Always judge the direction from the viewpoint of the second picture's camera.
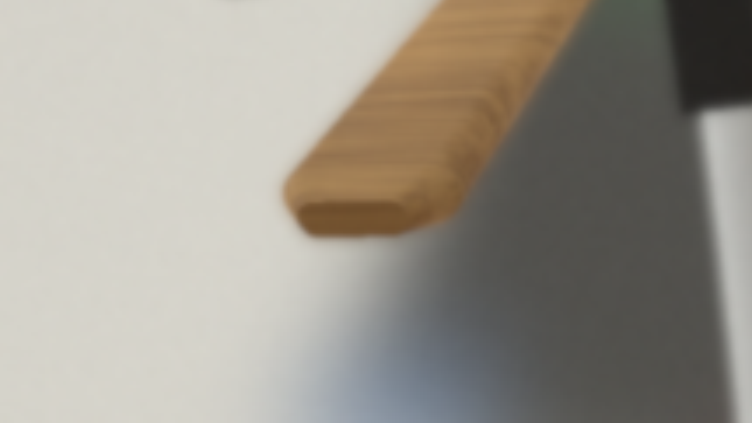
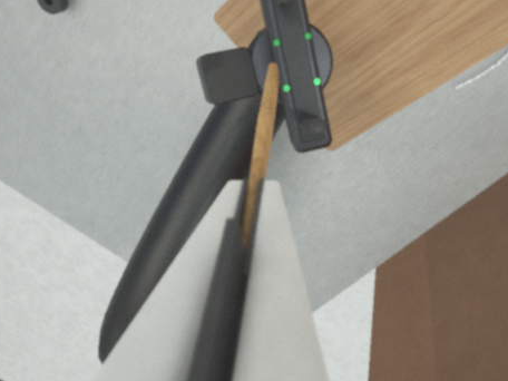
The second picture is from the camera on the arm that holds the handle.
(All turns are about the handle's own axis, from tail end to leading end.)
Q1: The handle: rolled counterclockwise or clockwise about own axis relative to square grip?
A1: counterclockwise
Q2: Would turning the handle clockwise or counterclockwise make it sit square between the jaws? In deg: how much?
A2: 4° clockwise
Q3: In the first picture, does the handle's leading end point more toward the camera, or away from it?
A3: toward
